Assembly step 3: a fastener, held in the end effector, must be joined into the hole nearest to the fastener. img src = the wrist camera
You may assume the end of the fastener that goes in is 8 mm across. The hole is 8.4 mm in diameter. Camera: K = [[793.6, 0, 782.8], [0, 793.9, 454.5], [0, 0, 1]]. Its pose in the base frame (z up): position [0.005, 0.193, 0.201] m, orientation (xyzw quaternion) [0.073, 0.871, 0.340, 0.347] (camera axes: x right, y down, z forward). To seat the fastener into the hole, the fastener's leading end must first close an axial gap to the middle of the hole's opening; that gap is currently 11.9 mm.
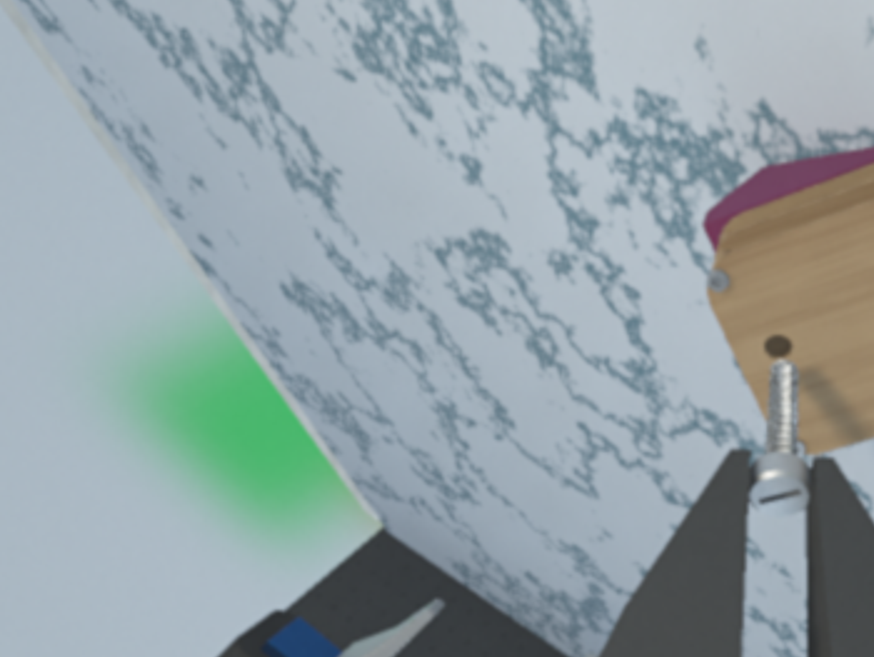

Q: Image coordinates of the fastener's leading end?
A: [784, 370]

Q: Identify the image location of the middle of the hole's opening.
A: [778, 347]

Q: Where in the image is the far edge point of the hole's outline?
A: [777, 359]

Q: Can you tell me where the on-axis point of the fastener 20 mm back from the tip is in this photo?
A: [782, 416]

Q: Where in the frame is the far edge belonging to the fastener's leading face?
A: [782, 381]

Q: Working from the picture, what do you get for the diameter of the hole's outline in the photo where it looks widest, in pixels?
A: 29 px

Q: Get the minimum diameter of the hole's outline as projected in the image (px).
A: 25 px

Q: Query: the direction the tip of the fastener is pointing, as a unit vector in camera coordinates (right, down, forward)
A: [0.02, -0.68, 0.74]

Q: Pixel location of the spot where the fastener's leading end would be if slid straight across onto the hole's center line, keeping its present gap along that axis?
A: [776, 368]

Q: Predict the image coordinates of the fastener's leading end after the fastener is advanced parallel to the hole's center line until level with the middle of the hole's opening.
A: [785, 350]

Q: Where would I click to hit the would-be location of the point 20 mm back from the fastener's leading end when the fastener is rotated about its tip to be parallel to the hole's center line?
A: [780, 410]

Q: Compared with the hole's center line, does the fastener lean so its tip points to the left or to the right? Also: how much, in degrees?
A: Left, 2 degrees

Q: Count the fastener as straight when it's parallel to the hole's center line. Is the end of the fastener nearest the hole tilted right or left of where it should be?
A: left

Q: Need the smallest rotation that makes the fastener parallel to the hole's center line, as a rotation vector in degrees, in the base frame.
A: [5, -1, 3]

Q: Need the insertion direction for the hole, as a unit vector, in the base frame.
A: [0.56, 0.00, -0.83]

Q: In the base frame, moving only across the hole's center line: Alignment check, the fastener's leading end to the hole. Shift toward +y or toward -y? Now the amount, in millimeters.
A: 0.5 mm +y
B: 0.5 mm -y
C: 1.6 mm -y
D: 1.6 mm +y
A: C

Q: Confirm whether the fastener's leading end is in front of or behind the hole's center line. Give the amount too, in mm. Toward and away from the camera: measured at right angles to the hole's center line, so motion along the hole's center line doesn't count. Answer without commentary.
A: Behind, 0.6 mm

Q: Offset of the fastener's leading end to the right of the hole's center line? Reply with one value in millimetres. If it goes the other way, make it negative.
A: 2.3

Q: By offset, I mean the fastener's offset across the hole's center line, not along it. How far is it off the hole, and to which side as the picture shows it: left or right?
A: 2.3 mm to the right

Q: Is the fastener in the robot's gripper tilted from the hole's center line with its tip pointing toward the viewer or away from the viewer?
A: Toward

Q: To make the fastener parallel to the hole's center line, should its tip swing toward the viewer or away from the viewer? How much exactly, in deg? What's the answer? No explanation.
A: Away, 6 degrees

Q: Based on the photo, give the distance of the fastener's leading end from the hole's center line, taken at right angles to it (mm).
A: 2.4 mm

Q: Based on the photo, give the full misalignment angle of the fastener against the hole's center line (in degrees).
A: 6 degrees
